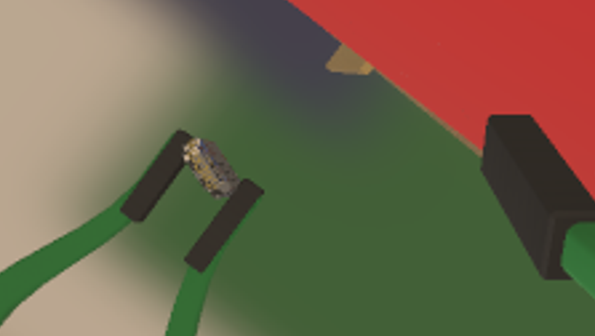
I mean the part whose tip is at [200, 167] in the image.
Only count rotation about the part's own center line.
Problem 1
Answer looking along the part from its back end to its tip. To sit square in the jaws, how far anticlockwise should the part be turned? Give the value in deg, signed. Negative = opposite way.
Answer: -20
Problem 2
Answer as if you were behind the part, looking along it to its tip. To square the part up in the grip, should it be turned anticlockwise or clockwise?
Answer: Clockwise
